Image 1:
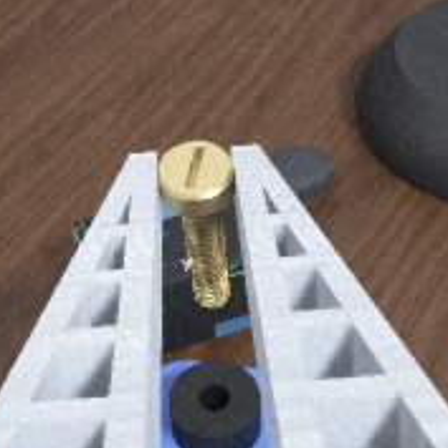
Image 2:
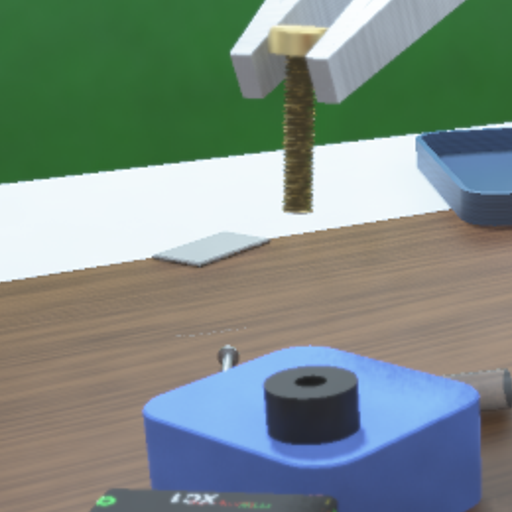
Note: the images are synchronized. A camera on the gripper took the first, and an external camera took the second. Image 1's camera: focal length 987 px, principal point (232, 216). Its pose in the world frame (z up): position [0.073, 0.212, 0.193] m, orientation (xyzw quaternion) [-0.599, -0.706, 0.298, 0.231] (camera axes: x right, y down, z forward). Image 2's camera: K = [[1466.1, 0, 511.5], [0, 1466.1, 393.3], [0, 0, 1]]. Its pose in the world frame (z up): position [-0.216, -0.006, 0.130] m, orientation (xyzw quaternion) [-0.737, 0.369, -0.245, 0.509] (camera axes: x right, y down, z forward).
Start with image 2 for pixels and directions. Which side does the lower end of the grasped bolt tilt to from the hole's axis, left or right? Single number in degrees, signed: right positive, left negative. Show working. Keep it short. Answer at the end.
Lower end at (297, 211)
30 mm back along its center line: (300, 44)
If it were straight, that would be at (286, 45)
The difference has a component of 14.6 px right
At about 5.71 px/mm, that's 14.6 / 5.71 = 2.6 mm
Its back end leans asin(2.6 / 30) = 5° that way, so its lower end points left
=> -5

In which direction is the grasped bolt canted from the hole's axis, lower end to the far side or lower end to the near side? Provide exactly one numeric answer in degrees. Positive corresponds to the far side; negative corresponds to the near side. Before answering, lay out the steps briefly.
If it were straight, the grasped bolt would be seen about 76° from end-on
It's seen about 80° from end-on
Its back end leans 80 - 76 = 4° to the far side, so its lower end points to the near side
=> -4
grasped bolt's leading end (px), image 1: (212, 294)
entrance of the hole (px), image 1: (214, 397)
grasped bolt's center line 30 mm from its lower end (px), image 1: (196, 180)
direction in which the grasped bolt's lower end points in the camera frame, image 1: [0.06, 0.62, 0.78]
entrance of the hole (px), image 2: (310, 381)
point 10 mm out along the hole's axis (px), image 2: (307, 331)
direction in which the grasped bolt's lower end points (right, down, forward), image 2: [-0.06, 0.96, 0.29]
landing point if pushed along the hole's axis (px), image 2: (309, 378)
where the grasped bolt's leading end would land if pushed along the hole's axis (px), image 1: (220, 402)
